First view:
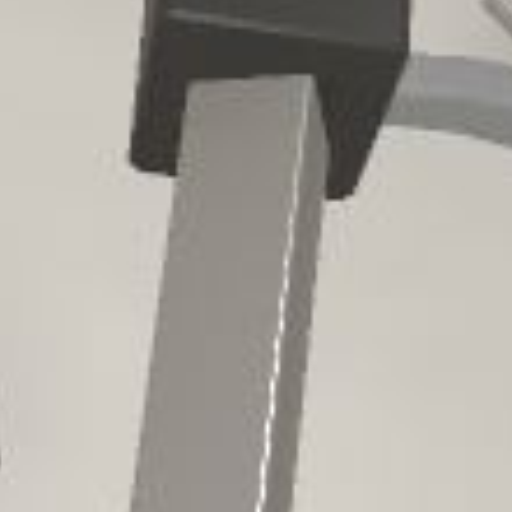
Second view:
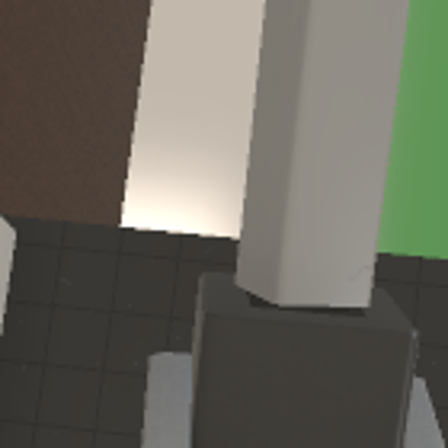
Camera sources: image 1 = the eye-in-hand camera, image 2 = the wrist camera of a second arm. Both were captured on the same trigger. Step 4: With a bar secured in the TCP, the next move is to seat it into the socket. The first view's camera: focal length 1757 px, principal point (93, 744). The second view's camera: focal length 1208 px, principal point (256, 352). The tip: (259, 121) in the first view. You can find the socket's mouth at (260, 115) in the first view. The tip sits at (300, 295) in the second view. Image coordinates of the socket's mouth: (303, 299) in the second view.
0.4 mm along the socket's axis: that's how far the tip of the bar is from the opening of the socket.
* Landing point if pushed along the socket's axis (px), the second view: (300, 299)
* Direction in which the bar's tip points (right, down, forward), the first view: [0.13, -0.94, 0.32]
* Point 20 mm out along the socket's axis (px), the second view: (329, 86)
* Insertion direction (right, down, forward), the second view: [-0.11, 0.96, 0.25]
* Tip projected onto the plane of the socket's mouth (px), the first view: (260, 117)
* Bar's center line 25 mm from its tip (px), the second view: (333, 25)

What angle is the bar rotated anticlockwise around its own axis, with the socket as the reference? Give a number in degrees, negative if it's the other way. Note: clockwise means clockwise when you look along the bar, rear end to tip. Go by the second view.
+21
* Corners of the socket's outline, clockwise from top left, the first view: (205, 59), (342, 80), (312, 166), (184, 147)
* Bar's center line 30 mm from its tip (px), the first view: (219, 451)
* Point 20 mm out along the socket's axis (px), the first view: (244, 331)

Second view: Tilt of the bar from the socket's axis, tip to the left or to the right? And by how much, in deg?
0°
